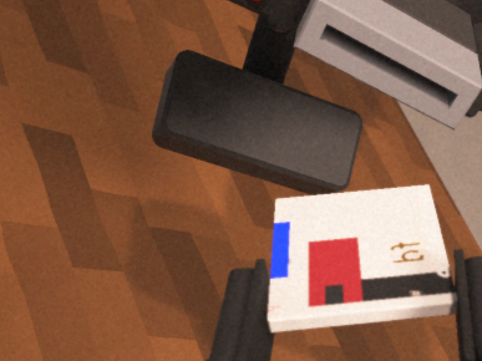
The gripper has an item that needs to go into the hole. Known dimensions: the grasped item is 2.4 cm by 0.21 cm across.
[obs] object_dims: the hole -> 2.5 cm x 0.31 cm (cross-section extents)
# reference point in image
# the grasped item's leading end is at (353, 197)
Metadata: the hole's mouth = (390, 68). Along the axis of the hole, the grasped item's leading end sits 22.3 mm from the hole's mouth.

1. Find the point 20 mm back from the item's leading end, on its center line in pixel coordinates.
(359, 266)
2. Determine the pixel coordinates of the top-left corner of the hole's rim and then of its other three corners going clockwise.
(326, 23), (458, 94), (448, 109), (318, 40)
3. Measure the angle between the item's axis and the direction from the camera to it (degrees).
28
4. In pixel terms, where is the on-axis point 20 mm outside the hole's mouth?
(389, 125)
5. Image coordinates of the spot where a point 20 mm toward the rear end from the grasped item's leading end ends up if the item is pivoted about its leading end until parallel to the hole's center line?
(348, 275)
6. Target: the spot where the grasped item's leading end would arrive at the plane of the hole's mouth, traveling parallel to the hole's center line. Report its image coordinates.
(357, 128)
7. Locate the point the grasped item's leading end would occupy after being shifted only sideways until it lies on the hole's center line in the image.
(389, 132)
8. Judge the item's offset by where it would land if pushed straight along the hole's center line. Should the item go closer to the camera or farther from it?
Closer
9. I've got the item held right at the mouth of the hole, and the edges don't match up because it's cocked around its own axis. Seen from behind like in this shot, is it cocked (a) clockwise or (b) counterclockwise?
b
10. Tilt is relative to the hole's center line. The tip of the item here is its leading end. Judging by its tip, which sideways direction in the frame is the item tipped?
Left
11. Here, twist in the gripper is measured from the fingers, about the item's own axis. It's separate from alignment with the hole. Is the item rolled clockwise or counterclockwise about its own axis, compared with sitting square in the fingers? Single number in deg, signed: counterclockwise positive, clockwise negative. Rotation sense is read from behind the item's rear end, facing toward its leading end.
0
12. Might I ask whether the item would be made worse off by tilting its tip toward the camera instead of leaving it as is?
No
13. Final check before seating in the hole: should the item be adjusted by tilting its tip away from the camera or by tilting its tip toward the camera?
It should be adjusted by tilting its tip 5° toward the camera.
